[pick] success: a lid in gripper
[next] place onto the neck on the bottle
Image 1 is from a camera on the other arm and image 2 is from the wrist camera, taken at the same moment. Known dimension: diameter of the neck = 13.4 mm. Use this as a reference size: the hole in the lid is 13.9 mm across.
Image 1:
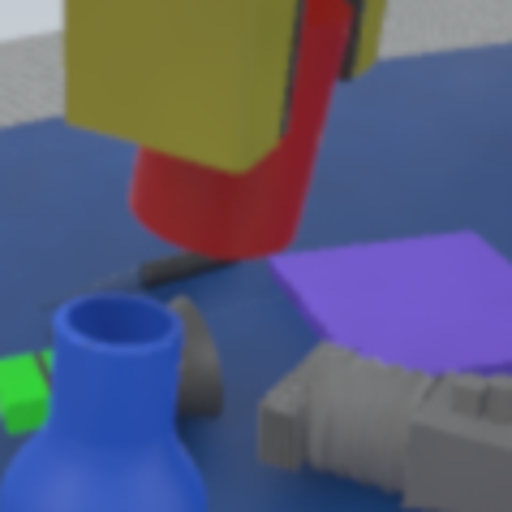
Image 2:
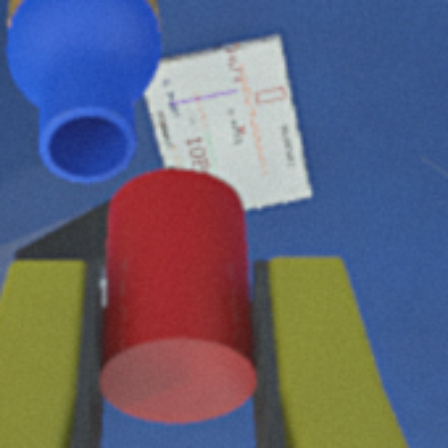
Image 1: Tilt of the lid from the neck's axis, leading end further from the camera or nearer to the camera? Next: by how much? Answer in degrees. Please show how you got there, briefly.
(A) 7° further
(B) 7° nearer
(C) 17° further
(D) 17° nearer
If it were straight, the lid would be seen about 69° from end-on
It's seen about 62° from end-on
Its rear end leans 69 - 62 = 7° nearer to the camera, so its leading end points further from the camera
=> A
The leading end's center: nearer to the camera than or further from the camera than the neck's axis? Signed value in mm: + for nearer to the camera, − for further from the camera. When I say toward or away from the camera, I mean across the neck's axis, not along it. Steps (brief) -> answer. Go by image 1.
Image 1: leading end at [213, 215], neck at [119, 320]
Image 2: leading end at [177, 211], neck at [88, 147]
Let g be the gap along the axis, d the offset away from image 1's camera, and s the offset to the right in image 1
s ≈ 8.6 mm
In image 1 it looks 12.0 mm out along the axis: 0.89 g + 0.45 d - 0.02 s = 12.0
In image 2 it looks 11.4 mm across the axis (right is positive): 0.9 d + 0.43 s = 11.4
Solving: g = 9.3 mm, d = 8.6 mm
=> -8.6
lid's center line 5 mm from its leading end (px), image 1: [222, 173]
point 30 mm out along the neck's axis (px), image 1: [141, 31]
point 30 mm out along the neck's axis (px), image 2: [94, 317]
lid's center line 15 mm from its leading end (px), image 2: [177, 307]
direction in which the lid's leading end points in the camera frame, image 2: [-0.03, -0.65, 0.76]
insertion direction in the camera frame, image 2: [-0.12, -0.55, 0.83]
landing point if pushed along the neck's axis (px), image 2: [170, 165]
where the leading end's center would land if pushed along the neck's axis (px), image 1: [203, 293]
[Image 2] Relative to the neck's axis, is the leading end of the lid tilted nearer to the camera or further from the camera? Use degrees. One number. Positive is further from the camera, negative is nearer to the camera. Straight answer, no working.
-7
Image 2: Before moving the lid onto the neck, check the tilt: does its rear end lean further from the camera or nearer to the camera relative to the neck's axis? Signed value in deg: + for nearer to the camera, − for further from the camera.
-7
